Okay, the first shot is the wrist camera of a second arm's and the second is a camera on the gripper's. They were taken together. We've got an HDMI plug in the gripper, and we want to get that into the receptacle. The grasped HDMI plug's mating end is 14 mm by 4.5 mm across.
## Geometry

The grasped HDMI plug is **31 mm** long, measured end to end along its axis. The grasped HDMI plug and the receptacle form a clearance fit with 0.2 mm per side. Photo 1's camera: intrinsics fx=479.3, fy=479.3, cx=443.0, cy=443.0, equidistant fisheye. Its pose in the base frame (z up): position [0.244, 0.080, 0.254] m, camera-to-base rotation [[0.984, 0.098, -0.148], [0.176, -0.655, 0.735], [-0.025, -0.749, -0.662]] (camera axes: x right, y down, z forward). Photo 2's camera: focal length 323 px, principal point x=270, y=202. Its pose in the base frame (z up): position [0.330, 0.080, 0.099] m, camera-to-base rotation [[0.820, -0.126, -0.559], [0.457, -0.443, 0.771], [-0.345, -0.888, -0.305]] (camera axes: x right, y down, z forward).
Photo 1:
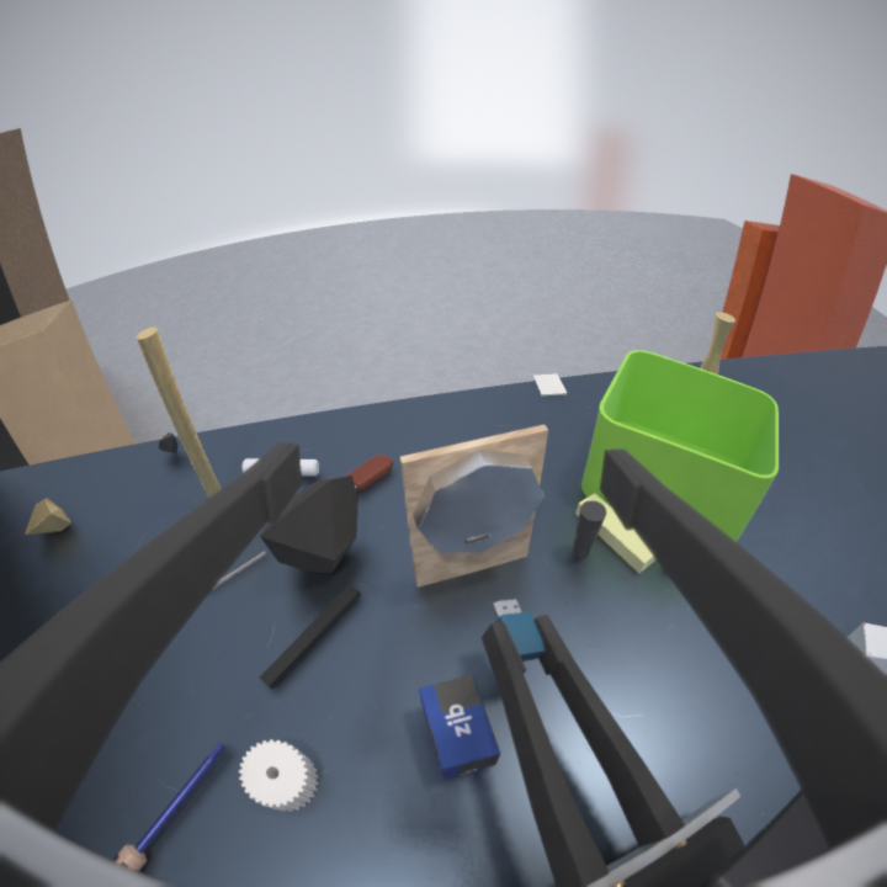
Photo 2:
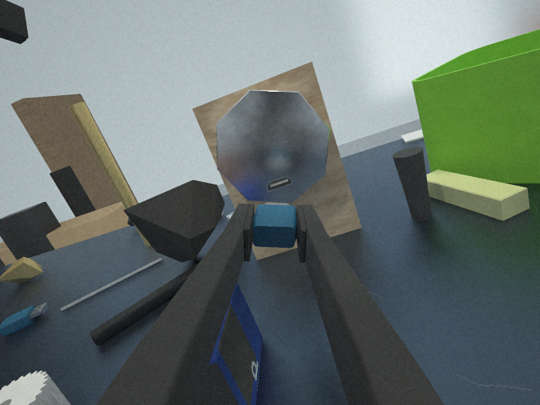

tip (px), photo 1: x=505, y=602
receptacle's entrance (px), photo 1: x=477, y=538
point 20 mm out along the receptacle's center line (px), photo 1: x=490, y=568
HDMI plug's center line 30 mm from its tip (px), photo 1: x=527, y=656
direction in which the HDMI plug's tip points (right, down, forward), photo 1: [-0.26, -0.64, 0.72]
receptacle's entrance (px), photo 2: x=279, y=183
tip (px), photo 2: x=277, y=207
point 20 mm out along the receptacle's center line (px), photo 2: x=278, y=194
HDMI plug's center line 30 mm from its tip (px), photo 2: x=273, y=236
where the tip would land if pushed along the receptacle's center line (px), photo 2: x=277, y=182
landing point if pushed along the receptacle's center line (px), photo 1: x=476, y=537
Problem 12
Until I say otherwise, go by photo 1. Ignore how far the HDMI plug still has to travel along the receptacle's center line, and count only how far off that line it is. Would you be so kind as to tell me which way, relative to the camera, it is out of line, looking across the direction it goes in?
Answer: Toward the camera
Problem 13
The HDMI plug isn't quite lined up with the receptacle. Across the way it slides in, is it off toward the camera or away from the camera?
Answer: toward
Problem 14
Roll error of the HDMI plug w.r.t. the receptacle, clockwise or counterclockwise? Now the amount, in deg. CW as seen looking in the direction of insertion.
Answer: clockwise, 21 degrees
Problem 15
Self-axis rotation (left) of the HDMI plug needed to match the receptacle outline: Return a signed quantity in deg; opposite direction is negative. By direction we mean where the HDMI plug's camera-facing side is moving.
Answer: +21
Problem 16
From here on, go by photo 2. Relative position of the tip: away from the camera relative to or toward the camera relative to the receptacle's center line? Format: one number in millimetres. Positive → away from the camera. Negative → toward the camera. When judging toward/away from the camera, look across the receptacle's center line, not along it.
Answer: -0.8
